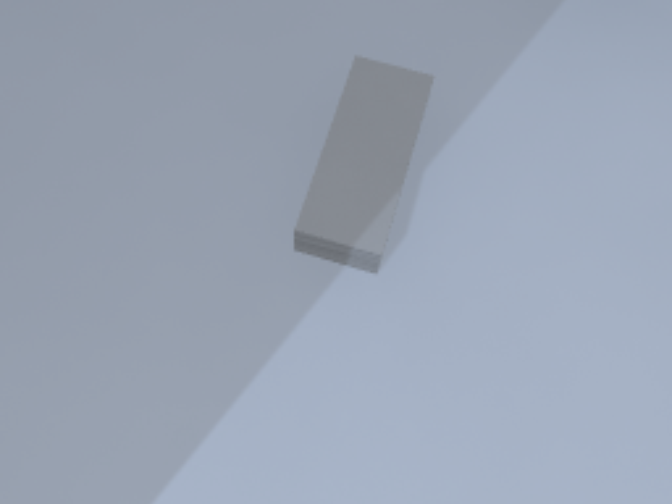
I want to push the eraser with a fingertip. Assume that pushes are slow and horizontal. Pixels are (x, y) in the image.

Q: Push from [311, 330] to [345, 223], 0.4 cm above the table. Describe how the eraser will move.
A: It slides along with almost no turn.
